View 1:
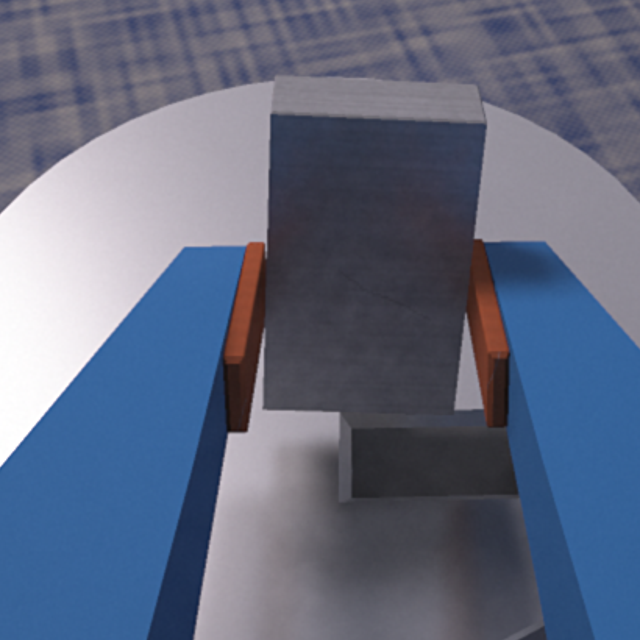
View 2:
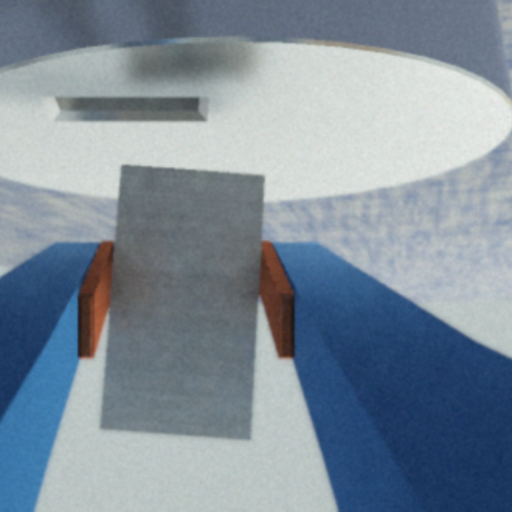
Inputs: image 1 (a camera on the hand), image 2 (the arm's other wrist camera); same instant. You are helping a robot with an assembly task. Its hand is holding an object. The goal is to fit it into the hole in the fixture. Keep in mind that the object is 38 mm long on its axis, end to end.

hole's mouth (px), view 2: (127, 110)
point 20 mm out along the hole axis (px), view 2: (123, 238)
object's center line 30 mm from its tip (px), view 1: (373, 166)
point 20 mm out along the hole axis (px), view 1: (450, 347)
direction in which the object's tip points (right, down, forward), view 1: [-0.07, 0.89, 0.45]
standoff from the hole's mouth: 9 mm
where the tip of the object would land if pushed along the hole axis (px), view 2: (192, 116)
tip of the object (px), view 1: (358, 388)
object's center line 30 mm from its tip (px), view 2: (179, 368)

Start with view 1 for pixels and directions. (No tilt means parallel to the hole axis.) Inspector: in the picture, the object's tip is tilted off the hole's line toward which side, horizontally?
Left

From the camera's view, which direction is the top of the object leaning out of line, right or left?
Right
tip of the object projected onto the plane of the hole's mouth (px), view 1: (359, 432)

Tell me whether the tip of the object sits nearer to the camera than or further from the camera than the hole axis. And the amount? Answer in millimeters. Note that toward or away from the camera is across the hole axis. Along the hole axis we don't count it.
further, 3 mm

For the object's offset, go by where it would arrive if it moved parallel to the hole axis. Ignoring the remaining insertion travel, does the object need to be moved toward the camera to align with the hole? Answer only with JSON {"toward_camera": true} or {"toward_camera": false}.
{"toward_camera": true}
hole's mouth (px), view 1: (444, 453)

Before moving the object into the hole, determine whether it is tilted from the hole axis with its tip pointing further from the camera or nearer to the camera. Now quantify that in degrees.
nearer, 14°

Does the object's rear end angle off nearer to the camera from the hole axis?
no
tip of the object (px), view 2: (192, 169)

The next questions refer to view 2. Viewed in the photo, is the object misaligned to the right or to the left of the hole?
Right

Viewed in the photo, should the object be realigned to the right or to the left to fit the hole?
Left
